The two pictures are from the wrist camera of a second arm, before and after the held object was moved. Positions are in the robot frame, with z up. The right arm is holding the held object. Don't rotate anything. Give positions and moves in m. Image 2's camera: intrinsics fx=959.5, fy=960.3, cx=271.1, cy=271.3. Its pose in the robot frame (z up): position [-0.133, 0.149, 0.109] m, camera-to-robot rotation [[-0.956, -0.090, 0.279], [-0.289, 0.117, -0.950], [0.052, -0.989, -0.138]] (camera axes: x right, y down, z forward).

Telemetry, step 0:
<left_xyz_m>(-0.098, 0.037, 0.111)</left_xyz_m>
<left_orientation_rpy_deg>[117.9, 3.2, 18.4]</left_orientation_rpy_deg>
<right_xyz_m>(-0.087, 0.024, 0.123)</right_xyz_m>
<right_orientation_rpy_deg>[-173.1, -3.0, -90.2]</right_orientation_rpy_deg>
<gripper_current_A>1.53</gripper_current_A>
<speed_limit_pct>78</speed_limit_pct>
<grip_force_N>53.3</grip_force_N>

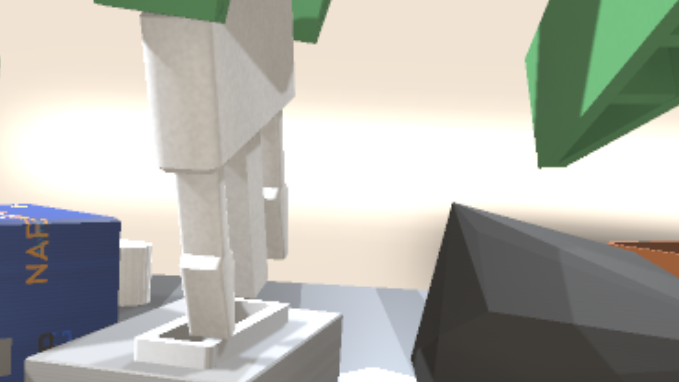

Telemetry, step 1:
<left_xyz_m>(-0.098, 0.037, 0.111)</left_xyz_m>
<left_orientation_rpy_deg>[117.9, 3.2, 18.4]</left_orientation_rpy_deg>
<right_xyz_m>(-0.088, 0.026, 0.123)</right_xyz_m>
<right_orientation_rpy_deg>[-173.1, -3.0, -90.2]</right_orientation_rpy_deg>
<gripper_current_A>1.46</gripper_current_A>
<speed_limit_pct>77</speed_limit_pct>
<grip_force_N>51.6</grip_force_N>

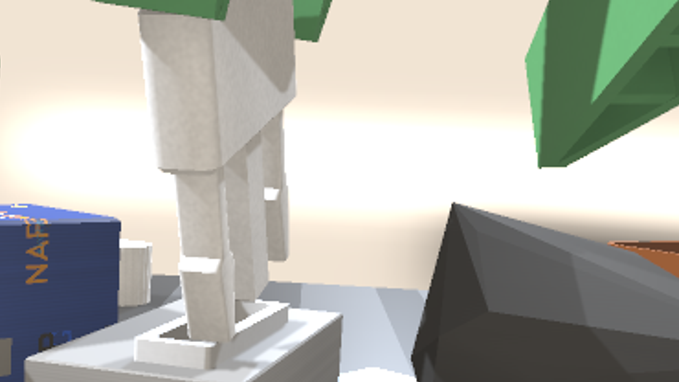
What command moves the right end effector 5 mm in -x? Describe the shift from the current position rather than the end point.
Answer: (-0.005, 0.000, 0.000)
